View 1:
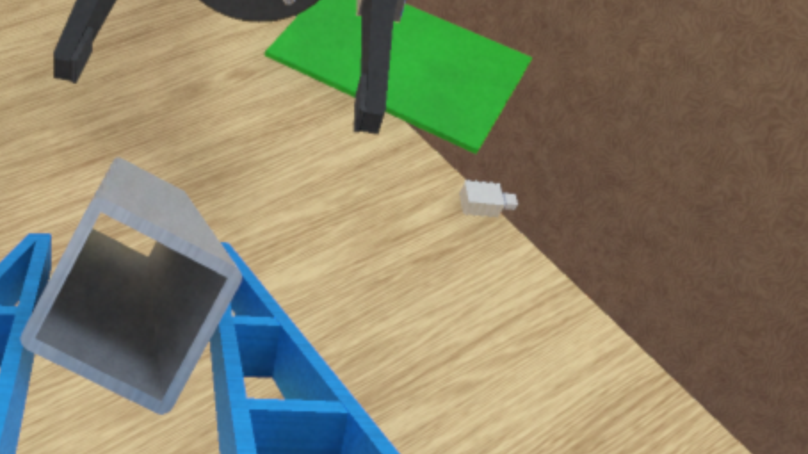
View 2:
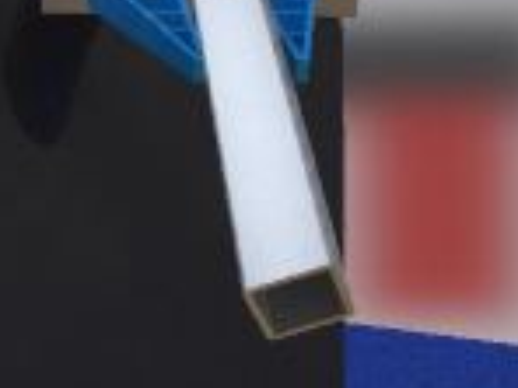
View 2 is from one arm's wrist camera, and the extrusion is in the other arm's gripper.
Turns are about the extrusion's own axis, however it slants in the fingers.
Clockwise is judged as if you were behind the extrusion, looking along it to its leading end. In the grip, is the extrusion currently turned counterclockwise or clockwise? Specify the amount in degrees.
Clockwise, 25°
